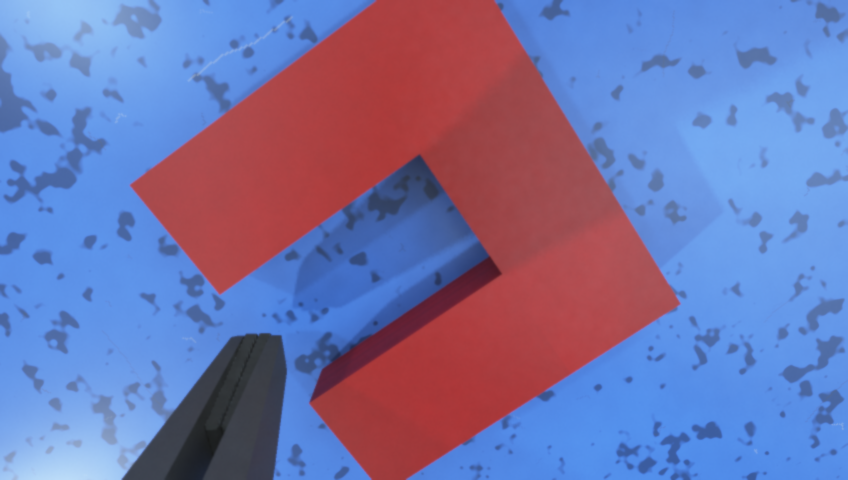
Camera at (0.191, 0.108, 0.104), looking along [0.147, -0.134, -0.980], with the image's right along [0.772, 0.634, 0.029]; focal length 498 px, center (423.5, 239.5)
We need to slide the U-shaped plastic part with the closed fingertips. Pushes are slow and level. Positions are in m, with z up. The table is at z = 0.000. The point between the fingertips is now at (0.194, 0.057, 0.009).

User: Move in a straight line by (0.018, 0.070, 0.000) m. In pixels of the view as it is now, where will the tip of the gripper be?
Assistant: (560, 132)

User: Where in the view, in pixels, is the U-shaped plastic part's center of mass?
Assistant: (430, 228)

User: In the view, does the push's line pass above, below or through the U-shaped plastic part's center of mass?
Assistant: Through it

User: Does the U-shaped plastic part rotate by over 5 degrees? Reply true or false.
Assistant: false
